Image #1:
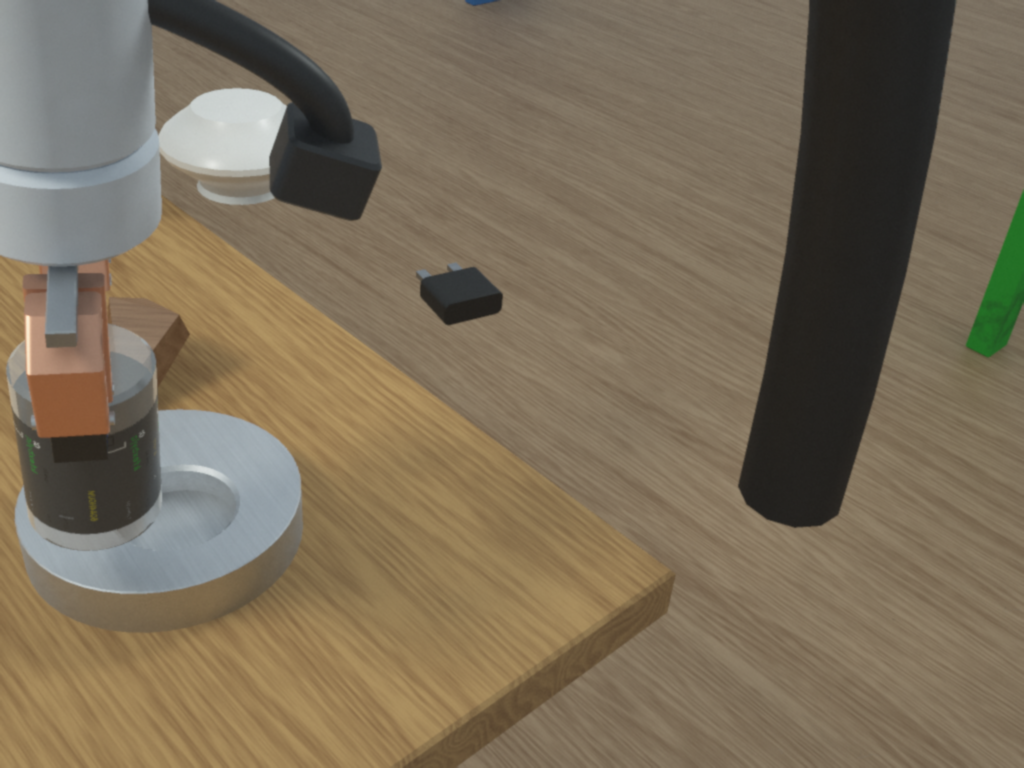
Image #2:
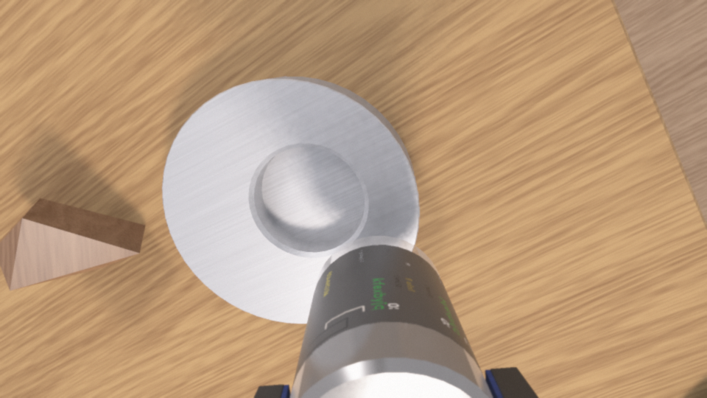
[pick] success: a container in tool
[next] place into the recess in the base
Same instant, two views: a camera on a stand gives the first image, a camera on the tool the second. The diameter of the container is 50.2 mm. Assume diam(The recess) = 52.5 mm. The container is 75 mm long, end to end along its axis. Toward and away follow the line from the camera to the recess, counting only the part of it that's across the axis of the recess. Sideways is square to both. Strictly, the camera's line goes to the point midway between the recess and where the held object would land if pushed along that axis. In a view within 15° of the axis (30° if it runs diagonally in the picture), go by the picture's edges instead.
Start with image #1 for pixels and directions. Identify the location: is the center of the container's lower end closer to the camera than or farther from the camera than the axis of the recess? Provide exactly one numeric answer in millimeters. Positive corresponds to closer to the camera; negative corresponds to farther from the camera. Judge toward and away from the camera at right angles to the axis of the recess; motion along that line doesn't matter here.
29

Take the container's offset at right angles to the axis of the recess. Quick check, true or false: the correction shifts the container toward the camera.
False

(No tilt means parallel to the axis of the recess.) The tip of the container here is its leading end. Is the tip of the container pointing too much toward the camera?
No

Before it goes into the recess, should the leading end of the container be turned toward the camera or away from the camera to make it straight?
toward
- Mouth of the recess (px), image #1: (174, 505)
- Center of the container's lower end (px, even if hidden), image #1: (96, 506)
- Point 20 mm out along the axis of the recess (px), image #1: (170, 471)
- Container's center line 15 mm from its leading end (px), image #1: (93, 479)
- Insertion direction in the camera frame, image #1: [-0.07, 0.81, 0.58]
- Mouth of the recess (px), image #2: (307, 203)
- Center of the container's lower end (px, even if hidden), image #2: (378, 292)
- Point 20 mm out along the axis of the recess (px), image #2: (298, 220)
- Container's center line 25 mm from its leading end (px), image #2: (381, 329)
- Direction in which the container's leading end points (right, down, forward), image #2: [0.01, -0.26, 0.97]
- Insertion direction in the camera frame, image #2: [0.09, -0.33, 0.94]
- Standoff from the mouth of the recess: 32 mm
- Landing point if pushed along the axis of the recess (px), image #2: (380, 254)
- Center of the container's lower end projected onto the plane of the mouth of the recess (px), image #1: (107, 564)

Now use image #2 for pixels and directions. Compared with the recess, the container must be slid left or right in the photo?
Left

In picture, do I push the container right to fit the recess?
No
